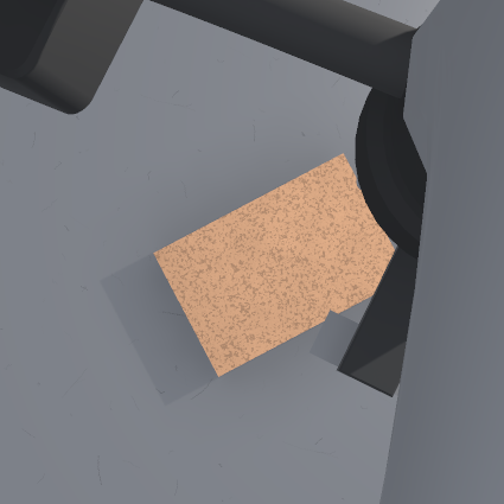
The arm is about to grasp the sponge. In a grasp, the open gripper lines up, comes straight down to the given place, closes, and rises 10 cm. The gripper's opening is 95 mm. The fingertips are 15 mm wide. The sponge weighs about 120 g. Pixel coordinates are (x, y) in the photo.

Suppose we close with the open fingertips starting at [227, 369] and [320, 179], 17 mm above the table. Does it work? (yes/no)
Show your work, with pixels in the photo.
Way in: a finger hits the sponge at [339, 172].
Answer: no
